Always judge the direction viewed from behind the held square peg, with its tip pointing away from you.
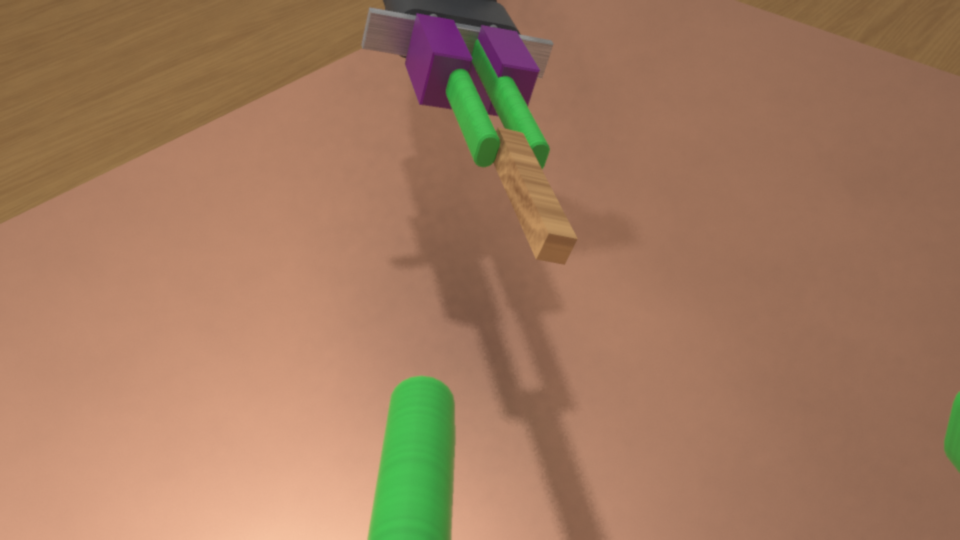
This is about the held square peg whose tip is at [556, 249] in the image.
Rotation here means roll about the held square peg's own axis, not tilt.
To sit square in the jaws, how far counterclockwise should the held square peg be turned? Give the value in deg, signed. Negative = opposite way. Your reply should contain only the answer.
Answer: -5
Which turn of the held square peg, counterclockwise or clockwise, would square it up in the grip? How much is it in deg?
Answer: clockwise, 5 degrees
